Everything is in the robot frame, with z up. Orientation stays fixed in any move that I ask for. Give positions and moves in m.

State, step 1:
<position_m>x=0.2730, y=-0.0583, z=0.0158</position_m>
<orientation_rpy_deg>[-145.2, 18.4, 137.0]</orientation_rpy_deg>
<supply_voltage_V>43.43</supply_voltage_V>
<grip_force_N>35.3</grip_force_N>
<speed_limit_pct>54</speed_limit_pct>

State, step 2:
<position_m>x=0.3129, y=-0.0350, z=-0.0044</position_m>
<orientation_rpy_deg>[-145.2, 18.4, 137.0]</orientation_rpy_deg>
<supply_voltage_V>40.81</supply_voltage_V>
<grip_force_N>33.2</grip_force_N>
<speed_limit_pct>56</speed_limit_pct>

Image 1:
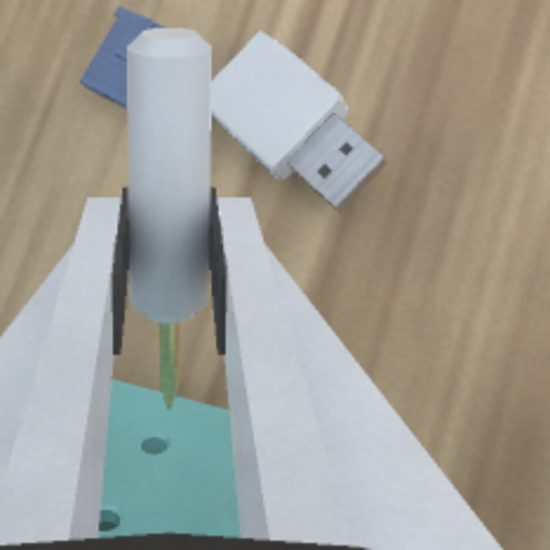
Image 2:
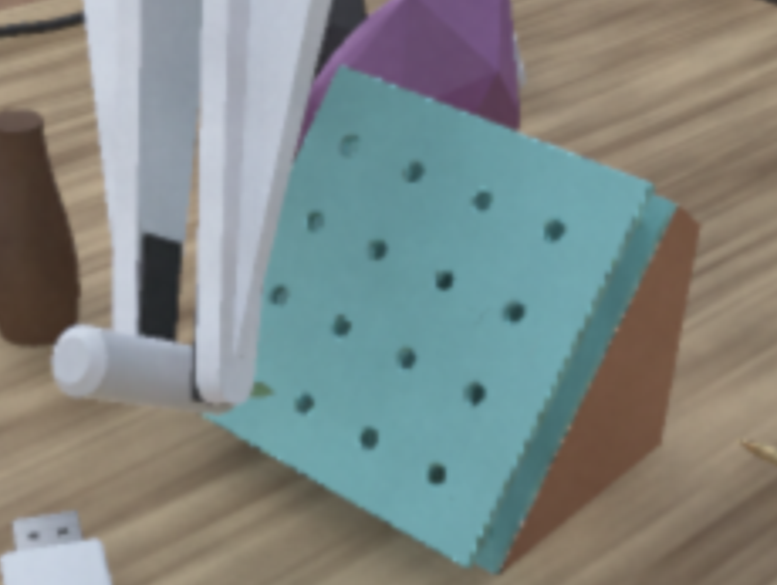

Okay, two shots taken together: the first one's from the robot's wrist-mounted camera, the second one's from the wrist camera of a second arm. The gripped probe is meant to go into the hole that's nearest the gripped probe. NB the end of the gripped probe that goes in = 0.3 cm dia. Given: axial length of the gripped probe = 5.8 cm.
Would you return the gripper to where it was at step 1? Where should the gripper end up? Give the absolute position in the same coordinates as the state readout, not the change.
x=0.2730, y=-0.0583, z=0.0158
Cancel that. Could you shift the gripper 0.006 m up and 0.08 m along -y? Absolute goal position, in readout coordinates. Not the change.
x=0.3129, y=-0.1150, z=0.0016
